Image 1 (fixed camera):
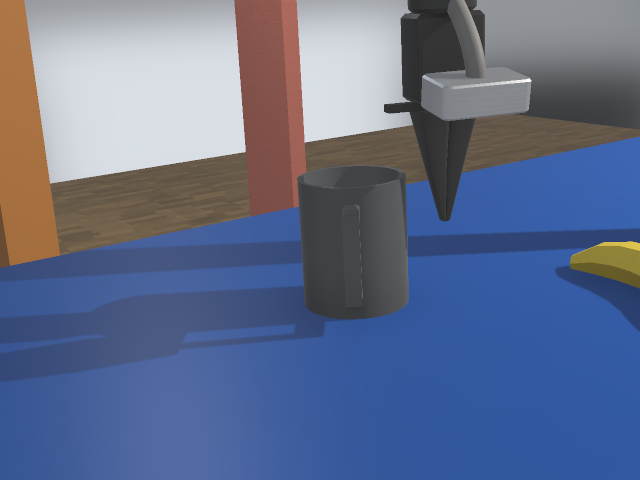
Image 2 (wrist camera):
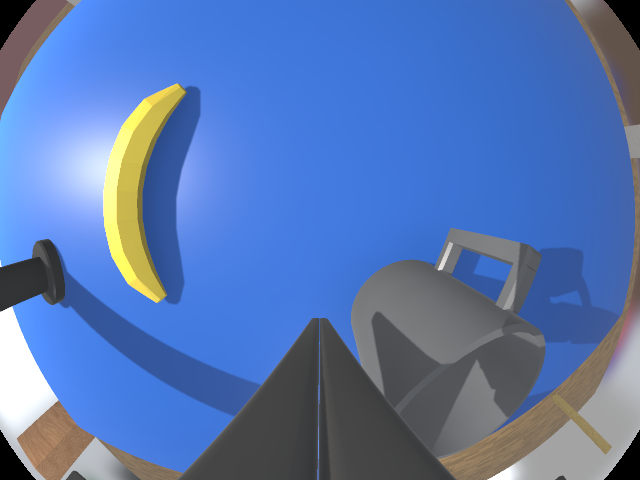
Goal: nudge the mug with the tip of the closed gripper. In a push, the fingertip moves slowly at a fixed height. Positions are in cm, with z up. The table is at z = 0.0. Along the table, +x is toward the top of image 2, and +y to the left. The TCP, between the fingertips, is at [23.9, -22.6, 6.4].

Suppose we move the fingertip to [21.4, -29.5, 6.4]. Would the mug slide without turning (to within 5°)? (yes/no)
yes
